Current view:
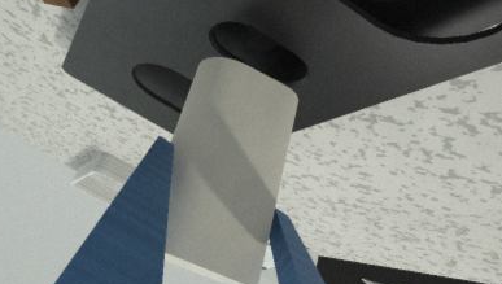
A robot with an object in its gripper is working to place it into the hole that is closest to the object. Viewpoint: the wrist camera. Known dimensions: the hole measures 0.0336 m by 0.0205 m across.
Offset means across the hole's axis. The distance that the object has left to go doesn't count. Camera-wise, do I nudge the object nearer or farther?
nearer

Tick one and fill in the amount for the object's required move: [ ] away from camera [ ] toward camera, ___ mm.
Toward camera, 1 mm

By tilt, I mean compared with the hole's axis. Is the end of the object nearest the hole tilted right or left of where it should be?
left
